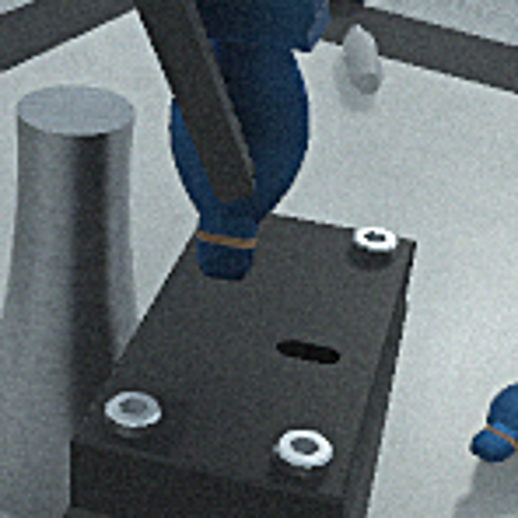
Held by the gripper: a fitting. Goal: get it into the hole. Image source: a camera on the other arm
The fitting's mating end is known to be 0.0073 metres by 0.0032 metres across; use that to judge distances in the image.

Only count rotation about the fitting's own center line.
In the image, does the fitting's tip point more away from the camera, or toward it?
Away

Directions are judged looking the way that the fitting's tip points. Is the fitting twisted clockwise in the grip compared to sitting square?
Yes
